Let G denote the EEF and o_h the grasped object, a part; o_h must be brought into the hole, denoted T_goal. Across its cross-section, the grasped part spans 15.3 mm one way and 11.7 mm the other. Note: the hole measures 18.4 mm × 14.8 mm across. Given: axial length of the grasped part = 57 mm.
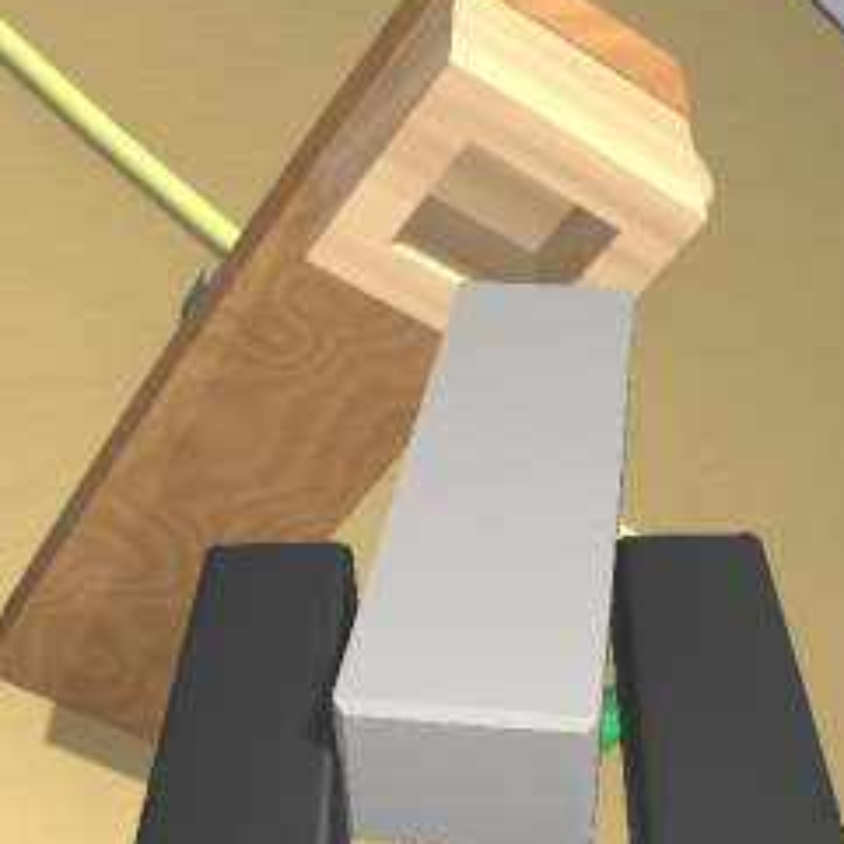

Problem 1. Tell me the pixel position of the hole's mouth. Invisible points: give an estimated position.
(504, 237)
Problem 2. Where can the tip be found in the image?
(546, 340)
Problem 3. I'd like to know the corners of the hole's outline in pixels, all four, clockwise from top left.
(468, 139), (621, 231), (536, 328), (387, 245)
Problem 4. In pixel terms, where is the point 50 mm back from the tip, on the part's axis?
(479, 708)
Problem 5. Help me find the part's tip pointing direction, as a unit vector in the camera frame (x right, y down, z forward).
[0.12, -0.58, 0.80]
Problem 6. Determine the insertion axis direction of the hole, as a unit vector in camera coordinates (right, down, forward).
[0.02, -0.71, 0.70]
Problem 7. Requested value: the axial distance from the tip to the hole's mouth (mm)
19.1 mm
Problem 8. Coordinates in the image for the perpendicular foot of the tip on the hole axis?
(503, 352)
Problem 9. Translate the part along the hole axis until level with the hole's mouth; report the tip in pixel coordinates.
(542, 227)
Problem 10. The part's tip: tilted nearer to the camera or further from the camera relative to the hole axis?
Further
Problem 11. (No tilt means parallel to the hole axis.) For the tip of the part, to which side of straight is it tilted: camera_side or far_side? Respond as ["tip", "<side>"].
["tip", "far_side"]
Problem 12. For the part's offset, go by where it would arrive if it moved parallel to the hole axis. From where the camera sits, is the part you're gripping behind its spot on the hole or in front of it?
In front
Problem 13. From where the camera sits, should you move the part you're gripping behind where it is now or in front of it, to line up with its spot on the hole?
Behind
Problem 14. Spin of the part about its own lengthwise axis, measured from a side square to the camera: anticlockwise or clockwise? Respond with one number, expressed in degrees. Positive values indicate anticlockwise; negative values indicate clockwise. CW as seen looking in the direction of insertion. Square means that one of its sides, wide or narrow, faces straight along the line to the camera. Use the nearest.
+8.1
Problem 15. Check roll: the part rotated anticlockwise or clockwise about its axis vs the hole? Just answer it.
Anticlockwise
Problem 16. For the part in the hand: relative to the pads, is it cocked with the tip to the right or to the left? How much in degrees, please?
Right, 7.4 degrees
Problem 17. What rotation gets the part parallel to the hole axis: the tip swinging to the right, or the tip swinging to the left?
Left
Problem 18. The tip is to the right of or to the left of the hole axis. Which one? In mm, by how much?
Right, 3.9 mm
